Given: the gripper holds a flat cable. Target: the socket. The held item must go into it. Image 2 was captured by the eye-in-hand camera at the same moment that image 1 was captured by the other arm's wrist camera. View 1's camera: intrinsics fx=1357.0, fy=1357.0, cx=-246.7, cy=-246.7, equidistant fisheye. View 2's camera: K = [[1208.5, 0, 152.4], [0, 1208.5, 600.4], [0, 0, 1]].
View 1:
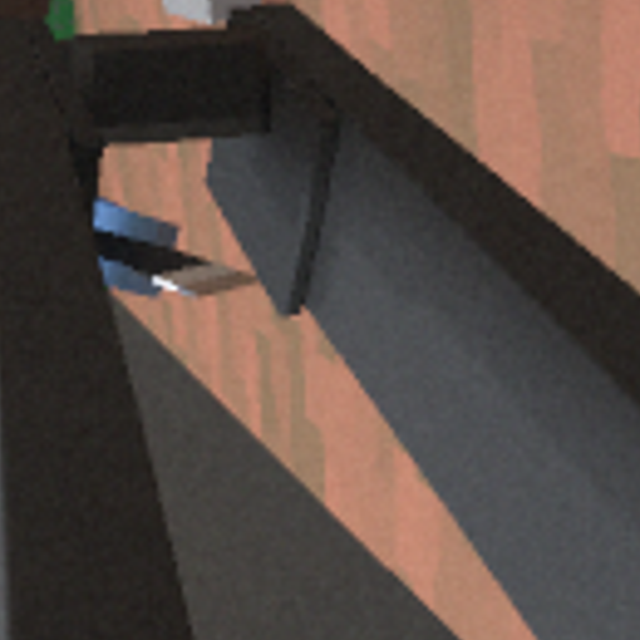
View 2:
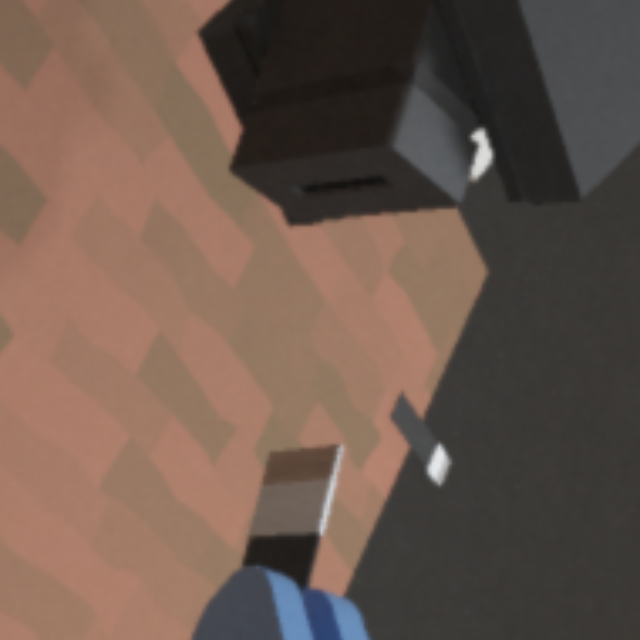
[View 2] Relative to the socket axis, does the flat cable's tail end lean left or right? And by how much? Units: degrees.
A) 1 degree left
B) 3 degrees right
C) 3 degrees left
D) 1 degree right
B
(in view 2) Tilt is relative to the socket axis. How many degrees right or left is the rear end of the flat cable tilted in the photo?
3° right.
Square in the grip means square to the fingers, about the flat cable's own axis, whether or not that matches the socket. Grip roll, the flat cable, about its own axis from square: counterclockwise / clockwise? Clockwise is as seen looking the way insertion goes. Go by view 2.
Clockwise
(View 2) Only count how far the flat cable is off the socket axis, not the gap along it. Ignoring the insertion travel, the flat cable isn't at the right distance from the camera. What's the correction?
Bring it closer to the camera.
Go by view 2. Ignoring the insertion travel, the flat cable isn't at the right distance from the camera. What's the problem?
It's too far from the camera.
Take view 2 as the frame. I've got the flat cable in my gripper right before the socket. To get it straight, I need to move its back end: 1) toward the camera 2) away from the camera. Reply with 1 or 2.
2
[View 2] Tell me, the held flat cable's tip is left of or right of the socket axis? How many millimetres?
4 mm right
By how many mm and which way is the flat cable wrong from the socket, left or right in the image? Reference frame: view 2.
4 mm right
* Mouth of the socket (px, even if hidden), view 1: (108, 95)
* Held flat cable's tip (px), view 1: (227, 288)
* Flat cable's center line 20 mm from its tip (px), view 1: (145, 257)
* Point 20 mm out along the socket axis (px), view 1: (65, 101)
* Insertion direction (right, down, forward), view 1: [0.00, -0.28, -0.96]
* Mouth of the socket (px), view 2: (340, 187)
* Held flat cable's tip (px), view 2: (305, 449)
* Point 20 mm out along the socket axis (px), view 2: (265, 417)
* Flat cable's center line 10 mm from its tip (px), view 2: (284, 535)
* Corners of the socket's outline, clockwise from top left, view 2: (293, 188), (380, 178), (390, 186), (303, 196)
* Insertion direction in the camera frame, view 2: [0.31, -0.95, 0.03]
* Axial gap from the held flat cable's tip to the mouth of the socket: 16 mm
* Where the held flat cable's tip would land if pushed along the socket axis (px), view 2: (351, 306)
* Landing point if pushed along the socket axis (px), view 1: (278, 301)
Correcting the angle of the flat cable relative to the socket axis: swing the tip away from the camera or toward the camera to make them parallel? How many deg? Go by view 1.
14 degrees toward
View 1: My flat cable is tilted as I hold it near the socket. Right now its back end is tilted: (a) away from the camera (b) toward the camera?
b
